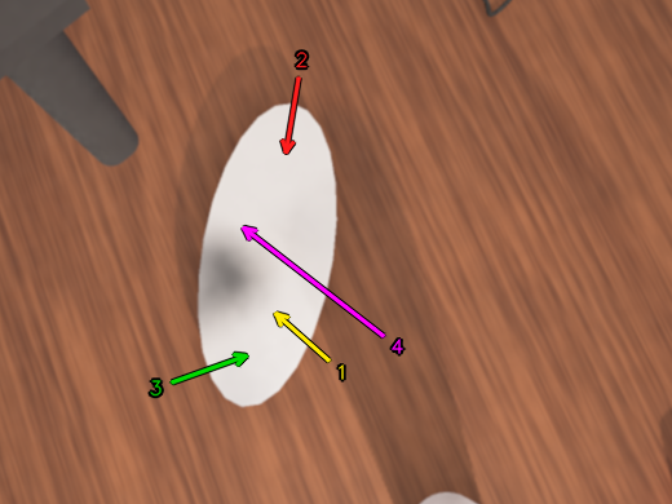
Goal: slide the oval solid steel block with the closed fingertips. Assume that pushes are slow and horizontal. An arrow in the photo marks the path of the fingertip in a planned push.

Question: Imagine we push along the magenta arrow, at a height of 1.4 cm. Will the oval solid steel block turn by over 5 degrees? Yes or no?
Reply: No
